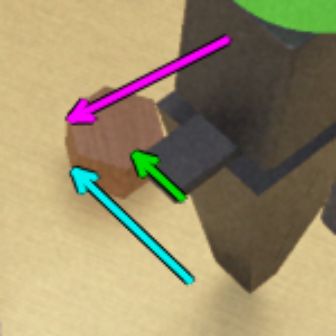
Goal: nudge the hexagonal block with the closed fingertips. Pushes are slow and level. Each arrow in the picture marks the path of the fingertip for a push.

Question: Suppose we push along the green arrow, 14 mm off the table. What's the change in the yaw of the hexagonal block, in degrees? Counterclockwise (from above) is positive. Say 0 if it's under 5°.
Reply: 0
